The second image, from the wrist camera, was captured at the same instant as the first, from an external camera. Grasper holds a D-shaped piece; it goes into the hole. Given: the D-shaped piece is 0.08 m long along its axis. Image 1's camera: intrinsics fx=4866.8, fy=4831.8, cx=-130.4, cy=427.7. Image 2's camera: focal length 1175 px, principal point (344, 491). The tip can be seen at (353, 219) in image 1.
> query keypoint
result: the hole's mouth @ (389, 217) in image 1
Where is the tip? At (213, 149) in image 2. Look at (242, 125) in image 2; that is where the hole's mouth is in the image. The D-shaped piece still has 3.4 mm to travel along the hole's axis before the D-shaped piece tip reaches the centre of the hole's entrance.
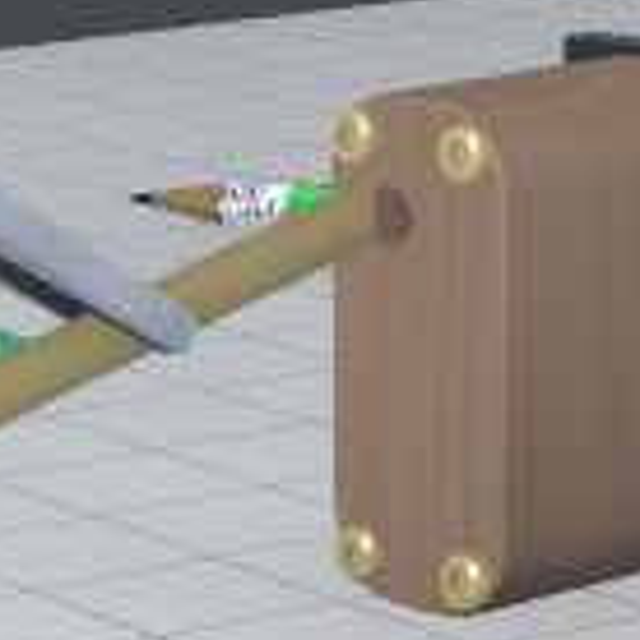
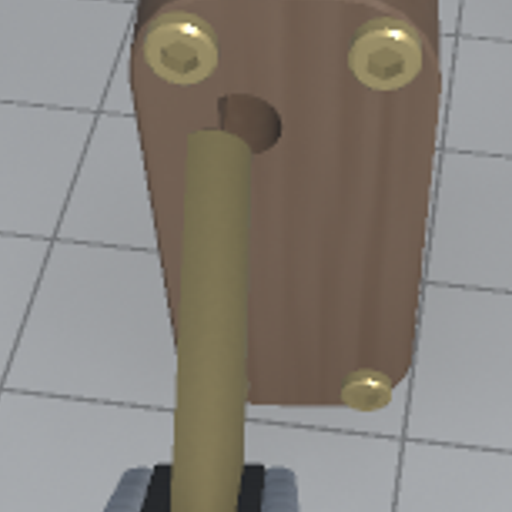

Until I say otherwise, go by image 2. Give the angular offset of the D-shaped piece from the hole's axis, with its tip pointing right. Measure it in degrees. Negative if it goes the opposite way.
-3

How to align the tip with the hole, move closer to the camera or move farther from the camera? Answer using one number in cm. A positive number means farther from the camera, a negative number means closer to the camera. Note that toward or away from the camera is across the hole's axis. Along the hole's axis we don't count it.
-0.04

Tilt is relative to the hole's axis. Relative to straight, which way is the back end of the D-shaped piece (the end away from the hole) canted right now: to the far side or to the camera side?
Far side

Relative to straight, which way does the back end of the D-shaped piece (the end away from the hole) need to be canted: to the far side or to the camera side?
Camera side

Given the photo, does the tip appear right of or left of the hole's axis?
left

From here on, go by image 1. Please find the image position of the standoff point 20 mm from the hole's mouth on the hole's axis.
(262, 240)

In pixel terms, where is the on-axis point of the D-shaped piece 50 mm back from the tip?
(42, 370)

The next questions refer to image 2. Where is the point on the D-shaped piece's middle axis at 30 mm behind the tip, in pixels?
(202, 442)

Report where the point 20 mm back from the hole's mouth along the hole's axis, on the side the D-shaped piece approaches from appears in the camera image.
(228, 283)

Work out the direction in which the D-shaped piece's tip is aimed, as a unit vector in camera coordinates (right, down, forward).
[0.00, -0.95, 0.32]

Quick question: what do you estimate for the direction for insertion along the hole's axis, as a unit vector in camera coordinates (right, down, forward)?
[0.02, -0.86, 0.52]

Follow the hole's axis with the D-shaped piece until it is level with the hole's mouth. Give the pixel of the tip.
(216, 125)

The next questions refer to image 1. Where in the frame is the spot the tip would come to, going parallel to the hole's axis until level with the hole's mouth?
(374, 215)

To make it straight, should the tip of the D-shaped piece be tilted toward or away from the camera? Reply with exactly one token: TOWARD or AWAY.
AWAY

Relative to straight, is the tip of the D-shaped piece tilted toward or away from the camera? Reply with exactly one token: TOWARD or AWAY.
TOWARD

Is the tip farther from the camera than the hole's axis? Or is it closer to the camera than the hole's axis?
farther
